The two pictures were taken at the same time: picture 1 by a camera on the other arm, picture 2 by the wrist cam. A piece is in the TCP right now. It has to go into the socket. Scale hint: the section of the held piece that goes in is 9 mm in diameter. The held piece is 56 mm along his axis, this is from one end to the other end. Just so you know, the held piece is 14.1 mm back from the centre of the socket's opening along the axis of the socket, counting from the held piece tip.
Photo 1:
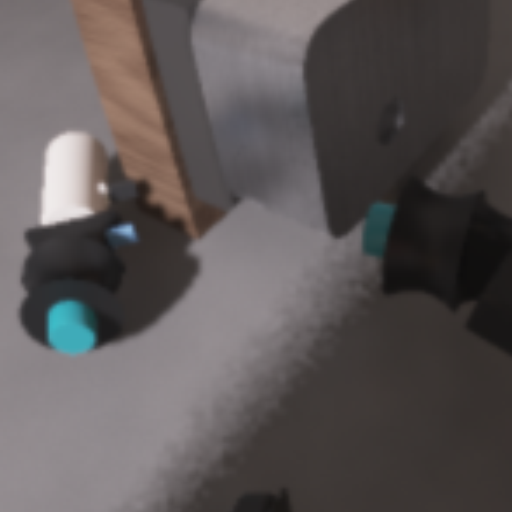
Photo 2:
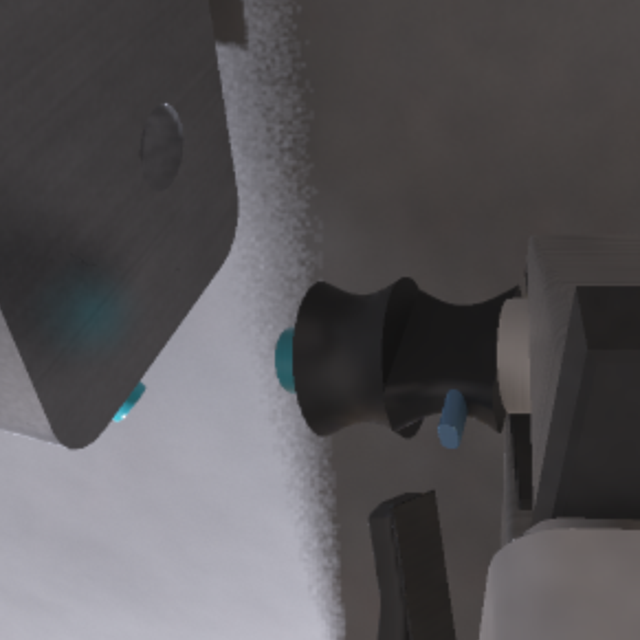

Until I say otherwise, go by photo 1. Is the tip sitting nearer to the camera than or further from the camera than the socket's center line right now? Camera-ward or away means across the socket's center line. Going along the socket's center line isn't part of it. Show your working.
Photo 1: tip at (370, 228), socket at (390, 121)
Photo 2: tip at (288, 360), socket at (162, 148)
Let g be the gap along the axis, d the offset away from photo 1's camera, and s the offset downward in photo 1
s ≈ 19.6 mm
In photo 1 it looks 2.1 mm out along the axis: 0.89 g + 0.46 d - 0.03 s = 2.1
In photo 2 it looks 24.9 mm across the axis (down is positive): -0.98 d + 0.2 s = 24.9
Solving: g = 14.1 mm, d = -21.4 mm
Answer: Nearer
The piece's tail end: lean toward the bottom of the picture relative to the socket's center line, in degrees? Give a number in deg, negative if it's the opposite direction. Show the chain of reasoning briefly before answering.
Tip at (370, 228)
20 mm back along its center line: (486, 255)
If it were straight, that would be at (477, 269)
The difference has a component of 14.0 px toward the top of the picture
At about 6.19 px/mm, that's 14.0 / 6.19 = 2.3 mm
Its tail end leans asin(2.3 / 20) = 7° that way, so its tip points toward the bottom of the picture
Answer: -7
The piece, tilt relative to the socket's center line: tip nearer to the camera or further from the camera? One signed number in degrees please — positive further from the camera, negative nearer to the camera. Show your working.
If it were straight, the piece would be seen about 64° from end-on
It's seen about 76° from end-on
Its tail end leans 76 - 64 = 12° further from the camera, so its tip points nearer to the camera
Answer: -12
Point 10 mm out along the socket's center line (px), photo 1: (434, 135)
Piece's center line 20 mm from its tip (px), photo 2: (430, 357)
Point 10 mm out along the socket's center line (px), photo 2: (239, 160)
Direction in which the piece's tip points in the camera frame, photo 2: [-0.92, -0.01, 0.40]
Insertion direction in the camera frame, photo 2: [-0.93, -0.22, 0.28]
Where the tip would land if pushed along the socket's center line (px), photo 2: (196, 339)
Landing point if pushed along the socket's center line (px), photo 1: (302, 201)
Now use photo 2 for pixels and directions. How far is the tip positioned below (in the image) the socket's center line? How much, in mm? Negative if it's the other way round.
23.0
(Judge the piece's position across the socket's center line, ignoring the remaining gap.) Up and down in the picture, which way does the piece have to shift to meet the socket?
Up
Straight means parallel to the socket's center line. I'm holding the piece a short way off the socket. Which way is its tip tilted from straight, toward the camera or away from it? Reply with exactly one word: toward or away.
away
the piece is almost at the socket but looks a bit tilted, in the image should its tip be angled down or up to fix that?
its tip should be angled up.
